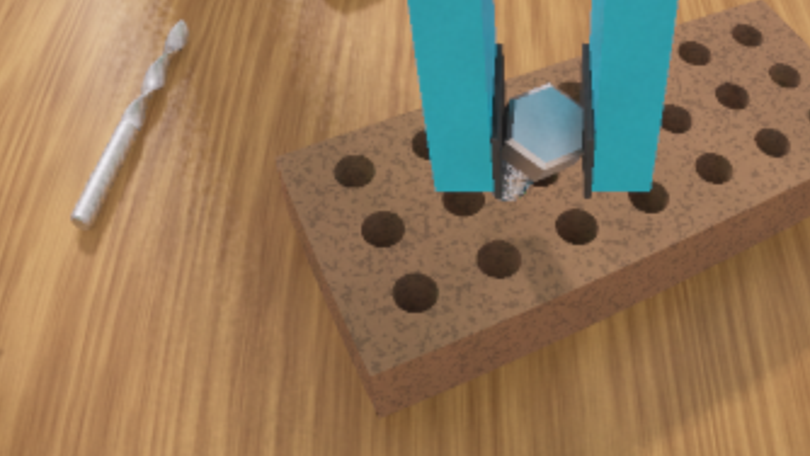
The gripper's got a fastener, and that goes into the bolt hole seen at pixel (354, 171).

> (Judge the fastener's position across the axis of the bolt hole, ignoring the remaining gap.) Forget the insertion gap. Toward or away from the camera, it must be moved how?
Away from the camera

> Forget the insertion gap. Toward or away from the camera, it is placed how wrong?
Too much toward the camera

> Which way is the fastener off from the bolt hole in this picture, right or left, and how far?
Right, 31 mm

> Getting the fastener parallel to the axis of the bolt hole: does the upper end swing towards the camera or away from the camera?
Away

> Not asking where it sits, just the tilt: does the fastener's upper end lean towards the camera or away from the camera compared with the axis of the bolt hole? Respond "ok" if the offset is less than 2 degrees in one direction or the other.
Towards

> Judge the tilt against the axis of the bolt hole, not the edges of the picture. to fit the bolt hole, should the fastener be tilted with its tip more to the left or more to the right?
right

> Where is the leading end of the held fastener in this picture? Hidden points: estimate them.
(506, 183)

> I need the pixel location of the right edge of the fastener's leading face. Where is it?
(525, 183)

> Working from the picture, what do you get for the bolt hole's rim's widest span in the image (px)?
42 px

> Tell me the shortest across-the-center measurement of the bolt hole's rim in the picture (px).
33 px

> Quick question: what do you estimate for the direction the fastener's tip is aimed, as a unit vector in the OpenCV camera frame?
[-0.22, 0.30, 0.93]

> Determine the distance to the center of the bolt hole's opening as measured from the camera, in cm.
17.3 cm

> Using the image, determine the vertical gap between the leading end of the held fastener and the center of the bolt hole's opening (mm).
8 mm

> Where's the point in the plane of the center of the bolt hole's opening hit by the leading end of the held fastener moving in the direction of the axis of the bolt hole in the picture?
(504, 205)
